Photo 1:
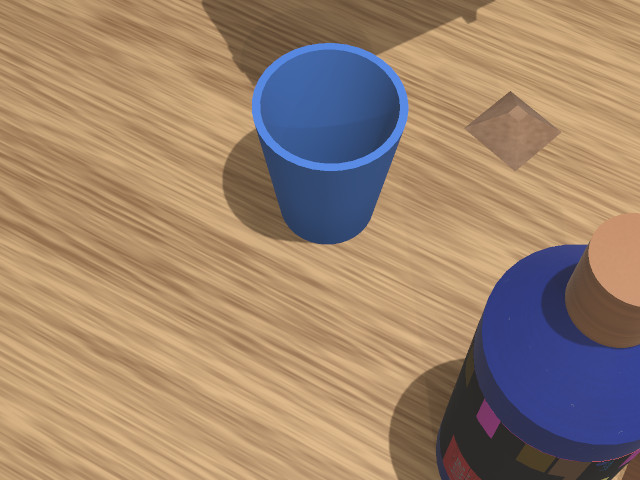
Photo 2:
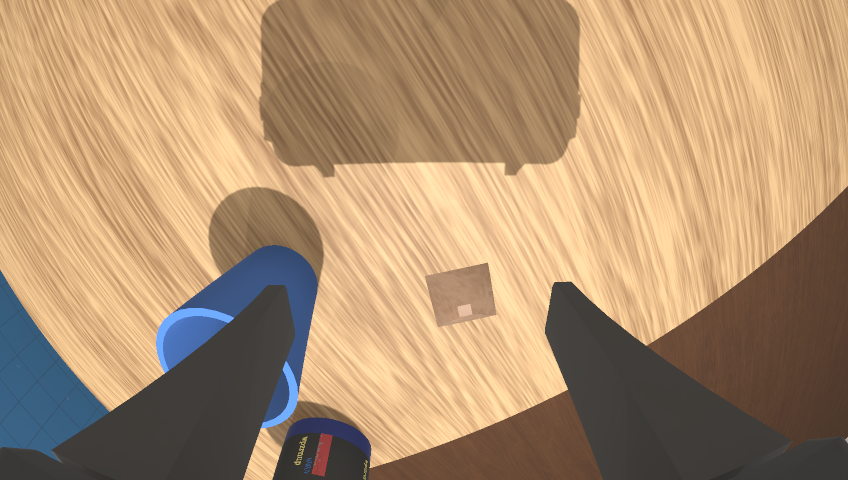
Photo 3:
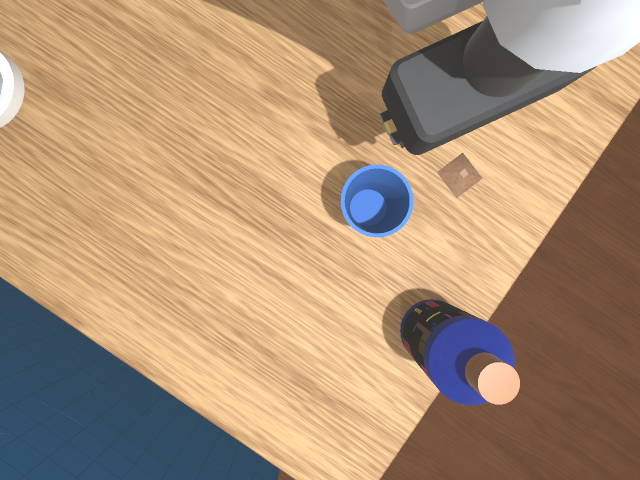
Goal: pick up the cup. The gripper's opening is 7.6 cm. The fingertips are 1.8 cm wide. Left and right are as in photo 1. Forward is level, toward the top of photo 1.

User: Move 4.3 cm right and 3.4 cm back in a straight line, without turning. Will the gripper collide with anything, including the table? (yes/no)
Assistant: no
